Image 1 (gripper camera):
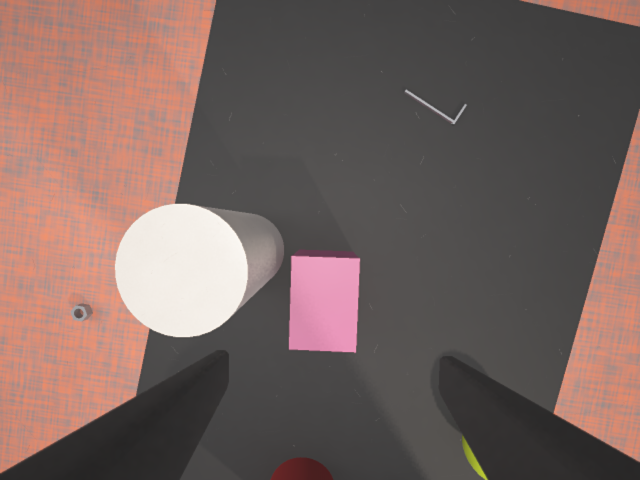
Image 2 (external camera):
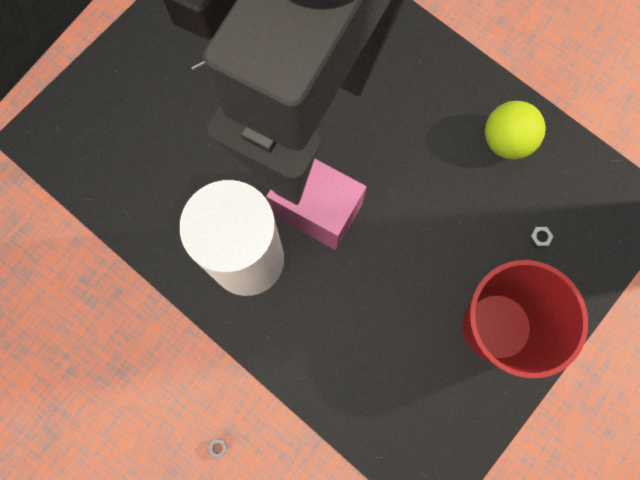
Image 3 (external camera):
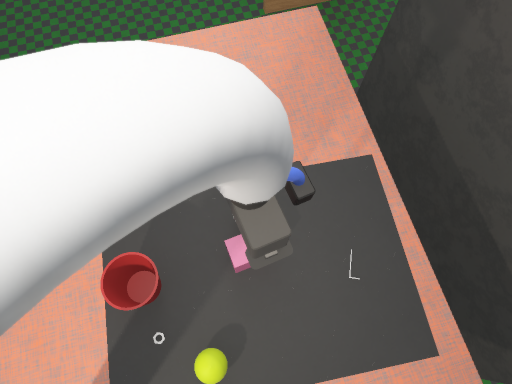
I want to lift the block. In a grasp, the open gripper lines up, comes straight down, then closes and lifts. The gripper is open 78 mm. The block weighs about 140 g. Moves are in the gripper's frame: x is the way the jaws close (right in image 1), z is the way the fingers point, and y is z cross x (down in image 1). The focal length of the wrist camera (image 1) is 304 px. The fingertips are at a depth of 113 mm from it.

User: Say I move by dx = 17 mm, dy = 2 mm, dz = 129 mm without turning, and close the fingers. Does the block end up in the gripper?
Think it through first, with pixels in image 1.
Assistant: Open fingertips: (302, 294) and (401, 296)
Their height above the table: 17 mm
Way in: a finger hits the block at (297, 298).
Answer: No
